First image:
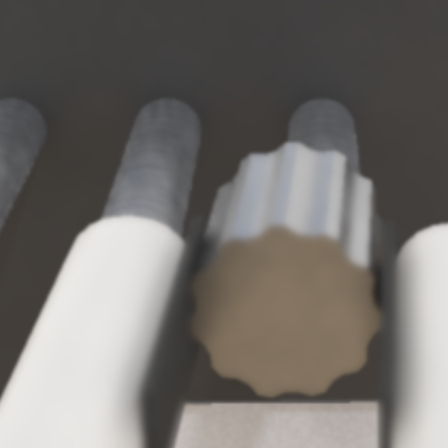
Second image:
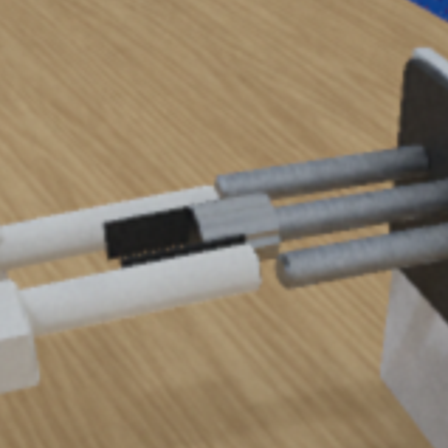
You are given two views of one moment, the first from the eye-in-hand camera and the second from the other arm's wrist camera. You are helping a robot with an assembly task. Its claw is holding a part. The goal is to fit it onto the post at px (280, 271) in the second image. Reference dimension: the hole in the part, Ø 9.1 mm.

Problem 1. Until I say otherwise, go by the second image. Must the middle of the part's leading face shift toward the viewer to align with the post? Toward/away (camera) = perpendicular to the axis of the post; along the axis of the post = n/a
no
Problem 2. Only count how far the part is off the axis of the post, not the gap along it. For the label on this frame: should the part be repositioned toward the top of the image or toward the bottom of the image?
Bottom
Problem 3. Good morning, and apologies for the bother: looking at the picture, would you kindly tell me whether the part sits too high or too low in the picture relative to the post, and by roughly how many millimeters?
Too high, by 11 mm
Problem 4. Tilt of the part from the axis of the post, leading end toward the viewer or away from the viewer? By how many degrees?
5° toward
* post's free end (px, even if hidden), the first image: (330, 324)
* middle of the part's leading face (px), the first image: (298, 222)
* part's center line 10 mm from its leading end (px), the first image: (291, 271)
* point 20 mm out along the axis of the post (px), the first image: (334, 428)
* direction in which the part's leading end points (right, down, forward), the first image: [0.02, -0.33, 0.94]
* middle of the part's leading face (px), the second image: (268, 225)
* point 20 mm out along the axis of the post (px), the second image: (199, 287)
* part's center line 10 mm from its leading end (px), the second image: (227, 233)
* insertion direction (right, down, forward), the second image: [0.96, -0.21, 0.19]
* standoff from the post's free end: 2 mm
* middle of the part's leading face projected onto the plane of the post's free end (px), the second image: (277, 224)
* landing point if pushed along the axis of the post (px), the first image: (298, 214)
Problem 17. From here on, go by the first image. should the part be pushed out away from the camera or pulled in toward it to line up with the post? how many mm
pushed out away from the camera, 11 mm
